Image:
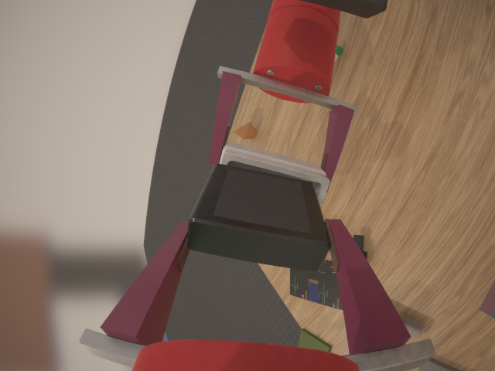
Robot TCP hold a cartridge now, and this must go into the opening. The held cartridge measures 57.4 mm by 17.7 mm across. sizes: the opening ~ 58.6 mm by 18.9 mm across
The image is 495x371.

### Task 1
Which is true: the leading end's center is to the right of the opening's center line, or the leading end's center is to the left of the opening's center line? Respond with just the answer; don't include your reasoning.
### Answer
Left

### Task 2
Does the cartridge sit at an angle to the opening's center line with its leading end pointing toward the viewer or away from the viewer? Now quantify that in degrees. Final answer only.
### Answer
9.5° toward

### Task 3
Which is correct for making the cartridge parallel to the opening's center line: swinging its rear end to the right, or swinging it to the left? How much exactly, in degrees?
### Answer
6.4° right

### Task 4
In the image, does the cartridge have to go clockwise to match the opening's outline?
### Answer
Yes.

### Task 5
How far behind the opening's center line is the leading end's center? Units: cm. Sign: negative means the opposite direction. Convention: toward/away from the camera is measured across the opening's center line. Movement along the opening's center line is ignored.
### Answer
-0.35

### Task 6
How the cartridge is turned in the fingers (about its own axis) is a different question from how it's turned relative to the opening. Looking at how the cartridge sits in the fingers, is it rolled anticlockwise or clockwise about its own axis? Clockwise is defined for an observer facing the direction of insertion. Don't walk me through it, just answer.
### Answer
Clockwise

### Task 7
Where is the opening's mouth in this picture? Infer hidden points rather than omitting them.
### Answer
(273, 187)

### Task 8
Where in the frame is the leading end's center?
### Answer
(262, 185)

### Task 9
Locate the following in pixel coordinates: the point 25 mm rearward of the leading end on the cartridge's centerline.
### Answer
(260, 210)

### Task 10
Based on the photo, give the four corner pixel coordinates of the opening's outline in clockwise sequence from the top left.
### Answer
(228, 159), (324, 184), (313, 212), (220, 189)

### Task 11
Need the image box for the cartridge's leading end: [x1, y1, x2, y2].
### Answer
[213, 164, 312, 205]

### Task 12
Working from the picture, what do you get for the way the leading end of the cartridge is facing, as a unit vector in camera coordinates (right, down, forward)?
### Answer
[0.08, -0.49, 0.87]

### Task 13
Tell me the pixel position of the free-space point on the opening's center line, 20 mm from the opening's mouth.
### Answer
(276, 199)

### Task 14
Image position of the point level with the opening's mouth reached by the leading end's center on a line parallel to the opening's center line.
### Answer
(261, 183)
